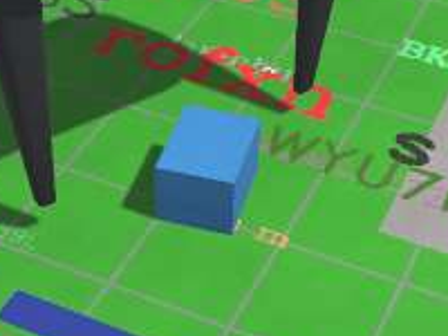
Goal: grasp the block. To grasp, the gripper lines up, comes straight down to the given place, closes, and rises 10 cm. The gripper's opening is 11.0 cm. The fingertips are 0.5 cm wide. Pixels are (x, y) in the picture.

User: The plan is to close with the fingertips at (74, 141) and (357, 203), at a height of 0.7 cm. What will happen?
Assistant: It's held firmly, and lifts cleanly.
